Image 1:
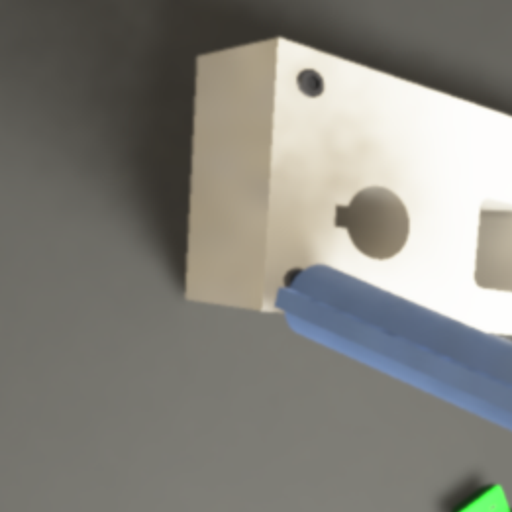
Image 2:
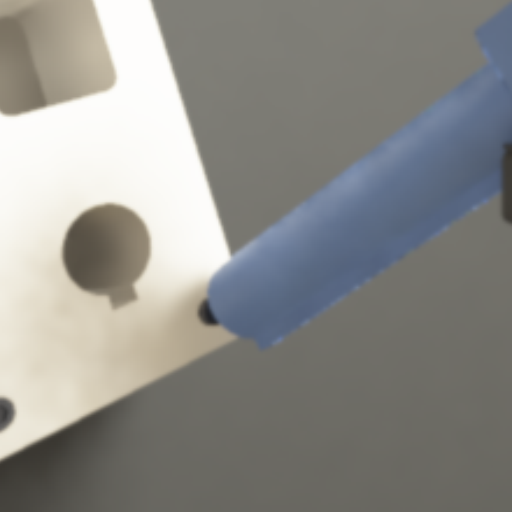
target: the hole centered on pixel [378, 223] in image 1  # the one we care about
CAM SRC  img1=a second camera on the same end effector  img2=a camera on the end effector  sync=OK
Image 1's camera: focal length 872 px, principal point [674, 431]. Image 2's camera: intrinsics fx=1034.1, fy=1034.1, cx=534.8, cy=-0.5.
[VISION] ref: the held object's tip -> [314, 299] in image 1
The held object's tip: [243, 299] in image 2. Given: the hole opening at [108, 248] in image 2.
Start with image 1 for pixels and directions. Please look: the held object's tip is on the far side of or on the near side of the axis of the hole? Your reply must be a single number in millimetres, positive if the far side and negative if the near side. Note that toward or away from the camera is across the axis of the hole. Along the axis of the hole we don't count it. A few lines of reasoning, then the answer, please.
Image 1: tip at [314, 299], hole at [378, 223]
Image 2: tip at [243, 299], hole at [108, 248]
Let g be the gap along the axis, d the offset away from image 1's camera, and s the offset downward in image 1
s ≈ 13.8 mm
In image 1 it looks -10.8 mm out along the axis: 0.54 g + 0.84 d - 0.06 s = -10.8
In image 2 it looks 11.2 mm across the axis (down is positive): -0.97 d - 0.26 s = 11.2
Solving: g = 5.2 mm, d = -15.2 mm
=> -15.2
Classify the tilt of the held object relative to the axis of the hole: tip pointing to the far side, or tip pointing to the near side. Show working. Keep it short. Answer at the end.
Tip at [314, 299]
30 mm back along its center line: [459, 362]
If it were straight, that would be at [423, 313]
The difference has a component of 46.4 px to the far side
At about 5.5 px/mm, that's 46.4 / 5.5 = 8.4 mm
Its back end leans asin(8.4 / 30) = 16° that way, so its tip points to the near side
=> Near side
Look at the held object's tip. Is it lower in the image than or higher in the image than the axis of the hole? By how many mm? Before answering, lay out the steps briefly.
Tip at [314, 299], hole at [378, 223]
Gap along the axis ≈ 5.3 mm
Pushed straight in, it lands at [298, 297]
Its miss has a component of 79.9 px toward the bottom of the picture
Scale that way ≈ 5.78 px/mm
Offset = 79.9 / 5.78 = 13.8 mm
=> Lower, 13.8 mm
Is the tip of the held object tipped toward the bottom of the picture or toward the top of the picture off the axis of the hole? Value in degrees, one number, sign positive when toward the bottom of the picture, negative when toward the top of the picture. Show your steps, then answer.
Tip at [314, 299]
30 mm back along its center line: [459, 362]
If it were straight, that would be at [423, 313]
The difference has a component of 51.0 px toward the bottom of the picture
At about 6.63 px/mm, that's 51.0 / 6.63 = 7.7 mm
Its back end leans asin(7.7 / 30) = 15° that way, so its tip points toward the top of the picture
=> -15
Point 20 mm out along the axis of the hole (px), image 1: [447, 225]
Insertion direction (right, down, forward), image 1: [-0.78, -0.16, 0.61]
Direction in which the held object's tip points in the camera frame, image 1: [-0.88, -0.37, 0.30]
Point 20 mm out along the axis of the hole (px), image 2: [173, 236]
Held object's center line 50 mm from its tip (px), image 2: [467, 137]
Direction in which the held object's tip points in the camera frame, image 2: [-0.71, 0.55, 0.43]
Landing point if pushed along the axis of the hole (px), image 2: [225, 300]
